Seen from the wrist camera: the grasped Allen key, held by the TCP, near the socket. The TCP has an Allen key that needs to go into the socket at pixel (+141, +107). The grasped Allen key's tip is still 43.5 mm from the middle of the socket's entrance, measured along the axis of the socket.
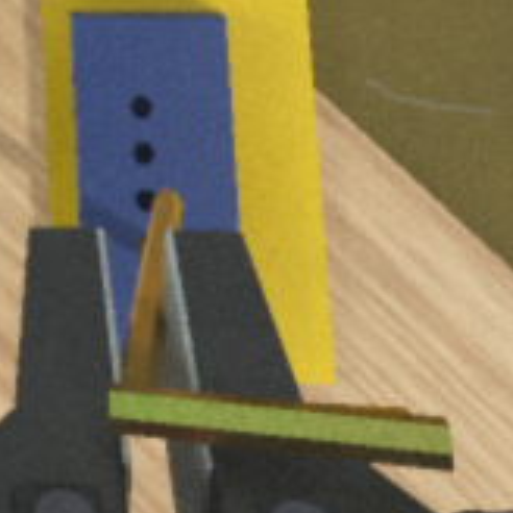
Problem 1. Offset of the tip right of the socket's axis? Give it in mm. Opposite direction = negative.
0.2

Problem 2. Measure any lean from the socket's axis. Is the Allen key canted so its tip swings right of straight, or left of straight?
Right

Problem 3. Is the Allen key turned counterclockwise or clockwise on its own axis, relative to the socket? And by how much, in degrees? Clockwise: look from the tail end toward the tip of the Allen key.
Hard to tell from this view: probably between 22.0 deg clockwise and 11.0 deg counterclockwise. I'd look again from closer, or from another side.

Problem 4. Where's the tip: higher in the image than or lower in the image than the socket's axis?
lower

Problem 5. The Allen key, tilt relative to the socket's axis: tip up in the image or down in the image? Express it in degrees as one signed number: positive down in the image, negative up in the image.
0.3
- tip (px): (168, 202)
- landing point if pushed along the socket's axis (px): (143, 129)
